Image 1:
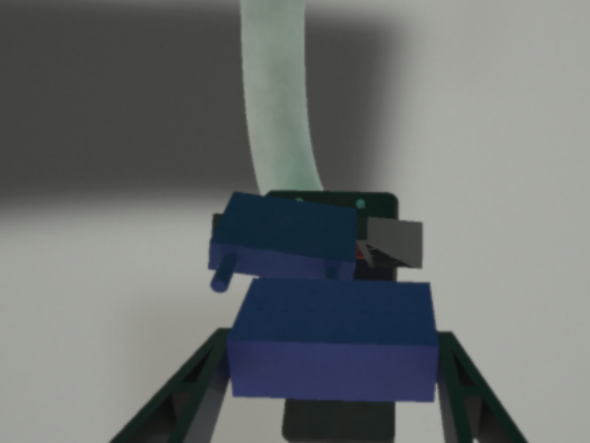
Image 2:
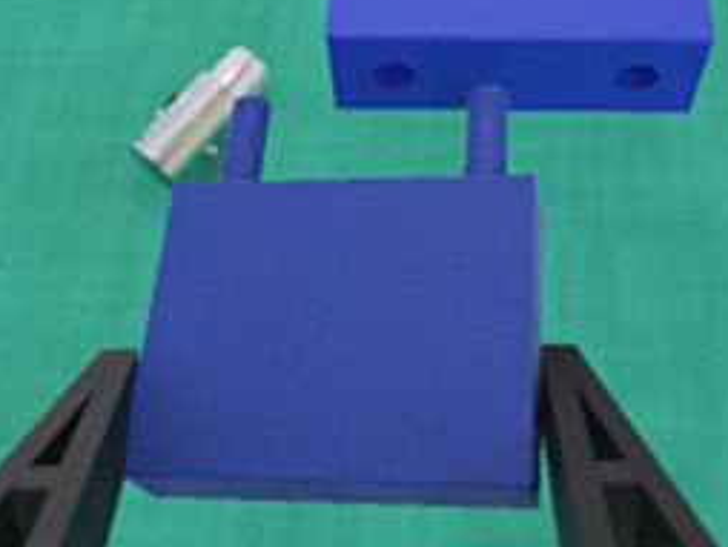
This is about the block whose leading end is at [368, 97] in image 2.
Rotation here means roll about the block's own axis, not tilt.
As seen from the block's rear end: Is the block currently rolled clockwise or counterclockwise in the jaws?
counterclockwise
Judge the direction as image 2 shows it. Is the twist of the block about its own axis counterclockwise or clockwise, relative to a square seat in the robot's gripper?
counterclockwise
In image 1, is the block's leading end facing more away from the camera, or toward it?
toward
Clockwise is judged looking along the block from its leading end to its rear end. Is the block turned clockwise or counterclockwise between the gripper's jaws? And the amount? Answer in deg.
clockwise, 10.3°
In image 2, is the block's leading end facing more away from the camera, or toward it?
away
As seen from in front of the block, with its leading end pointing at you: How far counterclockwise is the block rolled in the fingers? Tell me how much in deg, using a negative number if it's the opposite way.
-10.3
